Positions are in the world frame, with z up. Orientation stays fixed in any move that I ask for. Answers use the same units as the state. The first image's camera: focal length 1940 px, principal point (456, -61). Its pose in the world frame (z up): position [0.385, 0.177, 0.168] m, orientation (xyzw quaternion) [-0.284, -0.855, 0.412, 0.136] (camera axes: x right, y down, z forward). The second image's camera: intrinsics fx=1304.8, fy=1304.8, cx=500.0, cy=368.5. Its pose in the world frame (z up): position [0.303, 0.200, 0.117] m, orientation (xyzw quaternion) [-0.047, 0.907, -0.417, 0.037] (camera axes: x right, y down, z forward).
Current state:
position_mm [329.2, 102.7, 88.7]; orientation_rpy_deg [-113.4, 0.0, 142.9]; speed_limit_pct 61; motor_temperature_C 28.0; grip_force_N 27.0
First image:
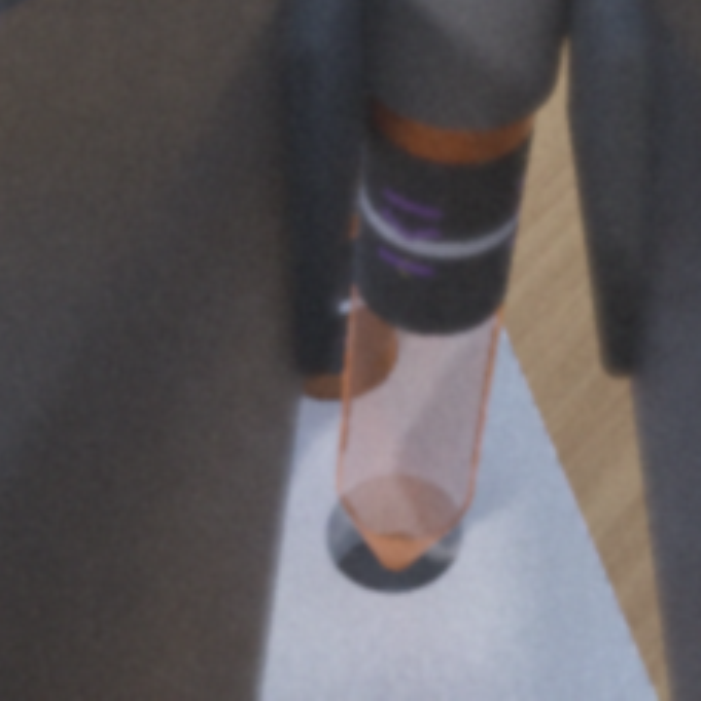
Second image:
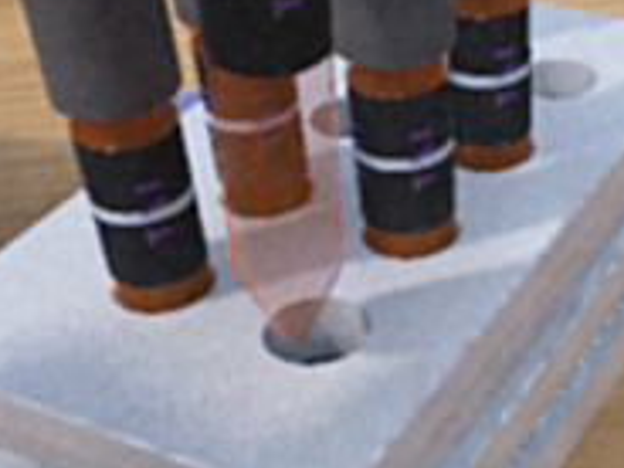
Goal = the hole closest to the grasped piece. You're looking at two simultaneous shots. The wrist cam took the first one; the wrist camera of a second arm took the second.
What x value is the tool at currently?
329.2
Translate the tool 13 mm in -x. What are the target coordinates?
[316.2, 102.7, 88.7]
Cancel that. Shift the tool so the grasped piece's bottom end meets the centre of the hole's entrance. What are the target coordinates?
[327.6, 100.3, 87.4]
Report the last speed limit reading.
61%
